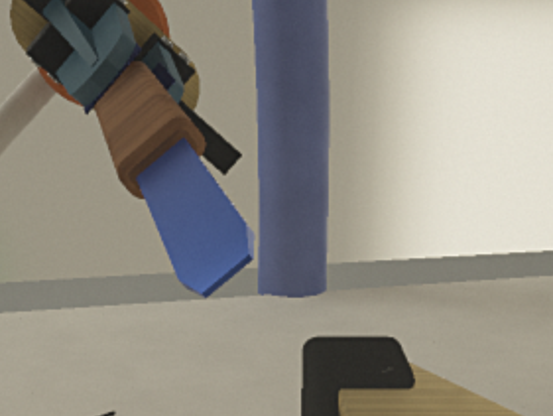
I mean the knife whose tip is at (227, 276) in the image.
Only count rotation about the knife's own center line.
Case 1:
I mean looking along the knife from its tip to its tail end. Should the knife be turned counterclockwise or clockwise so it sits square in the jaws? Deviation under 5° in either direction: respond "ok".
Counterclockwise

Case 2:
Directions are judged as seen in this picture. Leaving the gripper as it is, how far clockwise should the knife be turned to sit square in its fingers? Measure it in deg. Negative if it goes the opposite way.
-9

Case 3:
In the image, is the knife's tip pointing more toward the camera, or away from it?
Toward
